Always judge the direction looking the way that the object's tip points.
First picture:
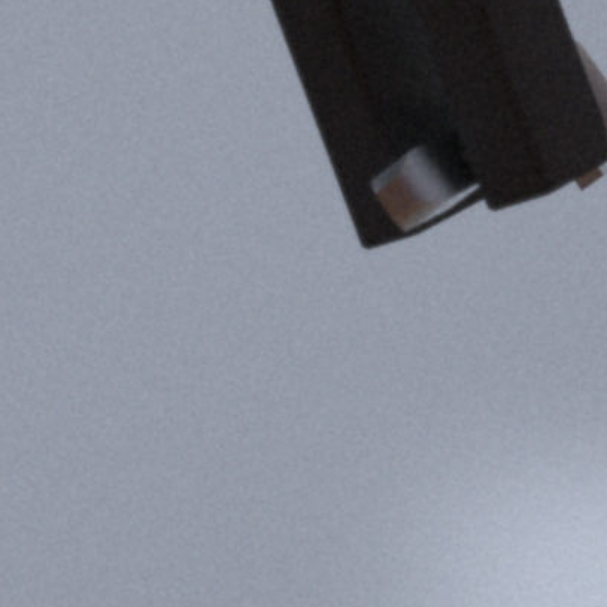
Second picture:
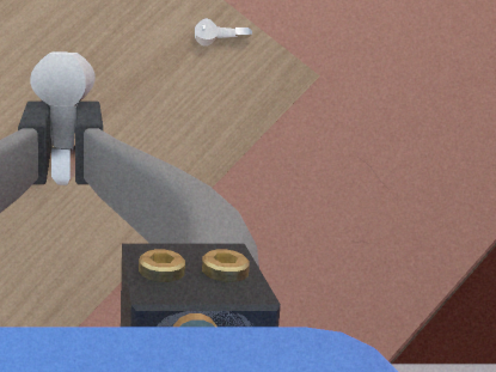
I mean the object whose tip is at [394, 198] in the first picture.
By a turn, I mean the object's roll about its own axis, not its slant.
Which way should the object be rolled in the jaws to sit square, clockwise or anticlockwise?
Anticlockwise
